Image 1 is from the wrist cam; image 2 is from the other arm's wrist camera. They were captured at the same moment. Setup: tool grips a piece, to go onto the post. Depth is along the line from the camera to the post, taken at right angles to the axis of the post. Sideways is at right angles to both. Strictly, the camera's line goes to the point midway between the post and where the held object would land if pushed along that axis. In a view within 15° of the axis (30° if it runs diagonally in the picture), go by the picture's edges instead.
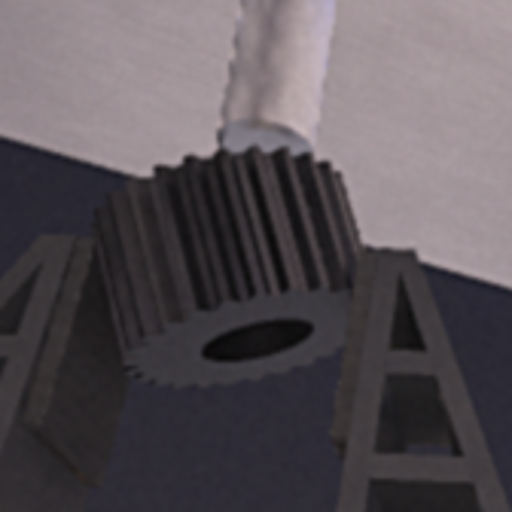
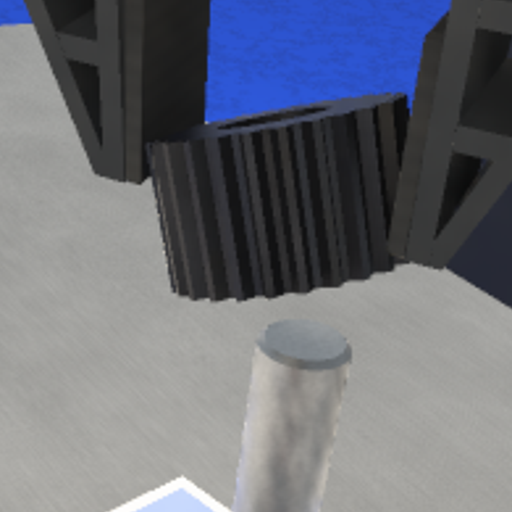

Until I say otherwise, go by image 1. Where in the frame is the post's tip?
(264, 152)
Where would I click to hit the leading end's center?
(223, 210)
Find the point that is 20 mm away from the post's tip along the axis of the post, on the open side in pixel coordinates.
(241, 295)
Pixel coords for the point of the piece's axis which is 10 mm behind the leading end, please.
(244, 290)
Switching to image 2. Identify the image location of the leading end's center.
(294, 267)
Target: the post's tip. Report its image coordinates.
(305, 339)
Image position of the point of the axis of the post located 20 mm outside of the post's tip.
(331, 187)
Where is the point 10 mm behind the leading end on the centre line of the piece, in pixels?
(282, 176)
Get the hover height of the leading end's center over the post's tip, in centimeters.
1.39 cm
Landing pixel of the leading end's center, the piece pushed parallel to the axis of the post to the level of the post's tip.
(278, 373)
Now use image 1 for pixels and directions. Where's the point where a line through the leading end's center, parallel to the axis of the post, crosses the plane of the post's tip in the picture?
(241, 106)
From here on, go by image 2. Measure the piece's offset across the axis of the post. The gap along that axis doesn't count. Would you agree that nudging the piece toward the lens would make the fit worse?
Yes
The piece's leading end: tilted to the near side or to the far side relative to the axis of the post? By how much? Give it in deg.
Near side, 13°
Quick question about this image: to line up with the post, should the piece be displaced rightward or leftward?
It should be displaced rightward.
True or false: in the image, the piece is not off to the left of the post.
False
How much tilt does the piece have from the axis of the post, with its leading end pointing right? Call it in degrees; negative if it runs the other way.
17
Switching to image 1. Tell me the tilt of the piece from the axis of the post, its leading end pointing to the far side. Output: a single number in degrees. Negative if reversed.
0
